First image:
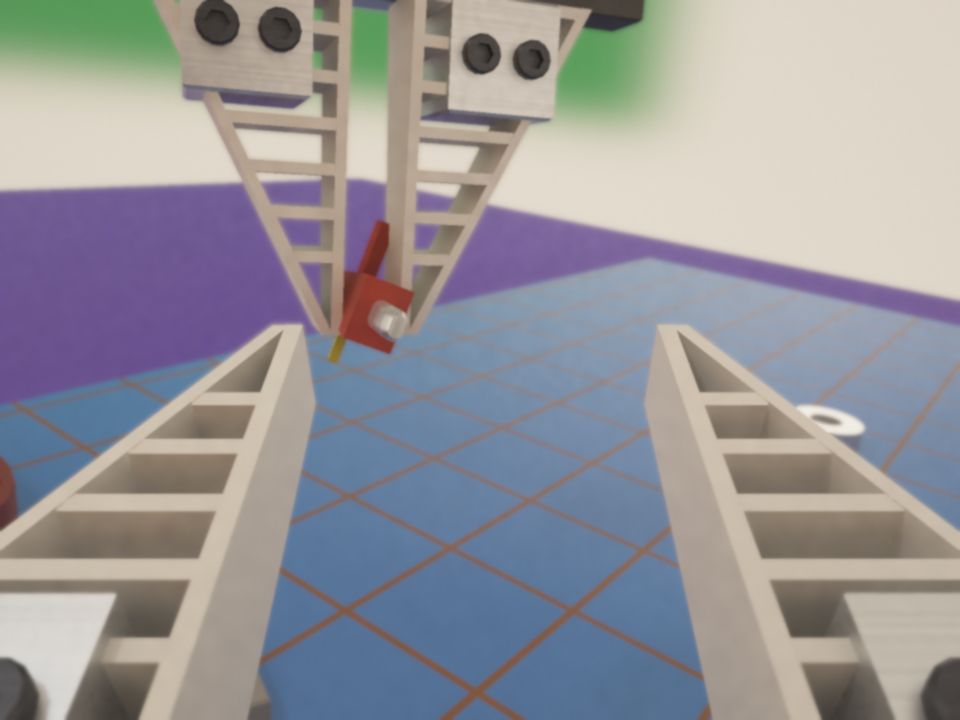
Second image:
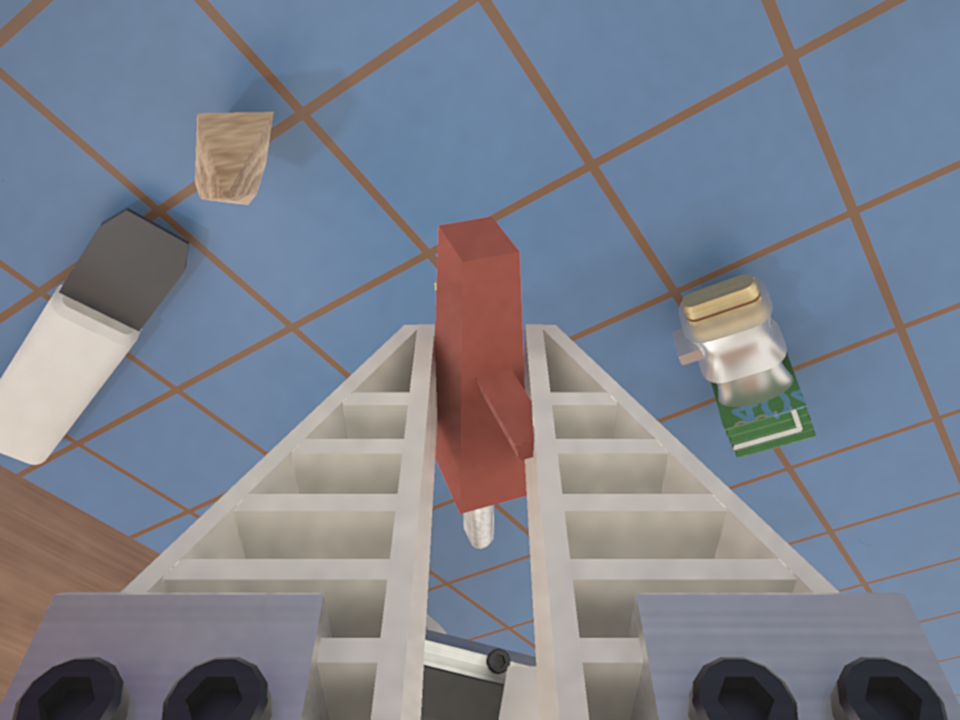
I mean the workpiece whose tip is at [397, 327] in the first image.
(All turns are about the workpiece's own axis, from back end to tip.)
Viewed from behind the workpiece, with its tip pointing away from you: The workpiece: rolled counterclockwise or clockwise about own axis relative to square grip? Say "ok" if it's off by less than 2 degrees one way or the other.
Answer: Counterclockwise

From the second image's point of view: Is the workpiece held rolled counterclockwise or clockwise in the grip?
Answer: Counterclockwise
